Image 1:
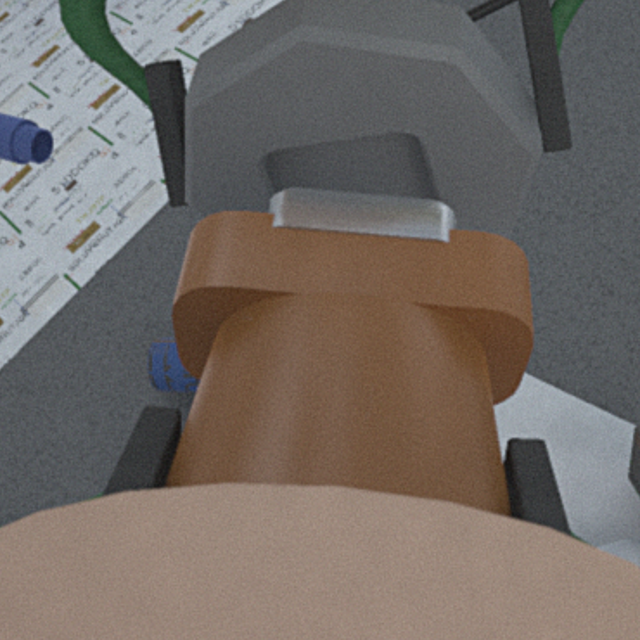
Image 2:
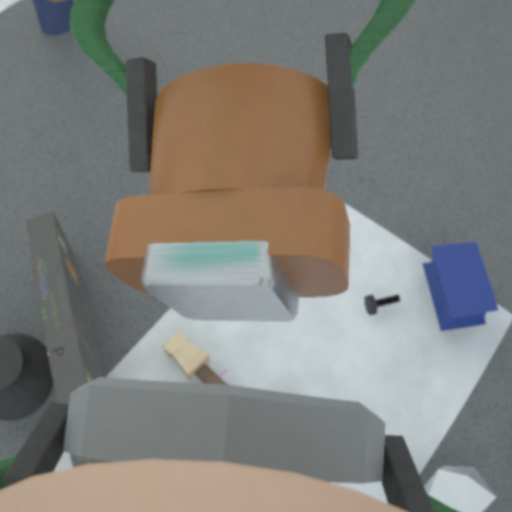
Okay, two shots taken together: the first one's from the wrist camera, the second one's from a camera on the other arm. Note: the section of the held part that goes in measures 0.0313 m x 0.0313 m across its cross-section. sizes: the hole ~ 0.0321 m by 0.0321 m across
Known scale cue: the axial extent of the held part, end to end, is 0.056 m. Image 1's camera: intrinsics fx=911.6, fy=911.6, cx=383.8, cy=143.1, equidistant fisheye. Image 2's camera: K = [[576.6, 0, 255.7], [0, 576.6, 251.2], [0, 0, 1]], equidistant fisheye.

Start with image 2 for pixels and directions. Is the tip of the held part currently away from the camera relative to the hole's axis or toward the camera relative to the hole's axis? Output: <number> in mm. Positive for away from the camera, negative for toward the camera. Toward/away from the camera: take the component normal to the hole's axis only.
-9.7
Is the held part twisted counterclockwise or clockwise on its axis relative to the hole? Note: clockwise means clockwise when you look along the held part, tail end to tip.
clockwise
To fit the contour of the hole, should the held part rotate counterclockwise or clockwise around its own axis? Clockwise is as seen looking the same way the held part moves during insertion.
counterclockwise
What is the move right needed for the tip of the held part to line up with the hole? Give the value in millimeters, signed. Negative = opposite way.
4.9
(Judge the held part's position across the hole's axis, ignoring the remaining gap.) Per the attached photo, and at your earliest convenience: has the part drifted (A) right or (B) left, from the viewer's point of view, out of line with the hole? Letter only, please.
B
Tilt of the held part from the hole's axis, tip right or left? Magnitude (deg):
0°
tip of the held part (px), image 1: [359, 252]
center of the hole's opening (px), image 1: [356, 202]
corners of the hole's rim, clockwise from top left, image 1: [257, 157], [415, 132], [448, 243], [305, 262]
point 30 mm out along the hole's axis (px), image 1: [345, 319]
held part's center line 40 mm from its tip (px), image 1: [342, 448]
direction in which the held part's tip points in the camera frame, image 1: [0.05, -0.67, 0.75]
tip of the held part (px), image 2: [222, 304]
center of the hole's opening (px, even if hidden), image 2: [232, 406]
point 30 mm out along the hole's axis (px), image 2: [243, 290]
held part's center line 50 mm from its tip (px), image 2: [242, 126]
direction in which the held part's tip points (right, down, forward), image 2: [-0.08, 0.93, -0.36]
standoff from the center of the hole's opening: 22.9 mm
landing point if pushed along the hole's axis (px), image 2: [212, 400]
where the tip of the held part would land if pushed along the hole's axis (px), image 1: [366, 164]
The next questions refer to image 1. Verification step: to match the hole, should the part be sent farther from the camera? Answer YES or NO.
YES
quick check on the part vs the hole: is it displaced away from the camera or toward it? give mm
toward the camera, 10.8 mm
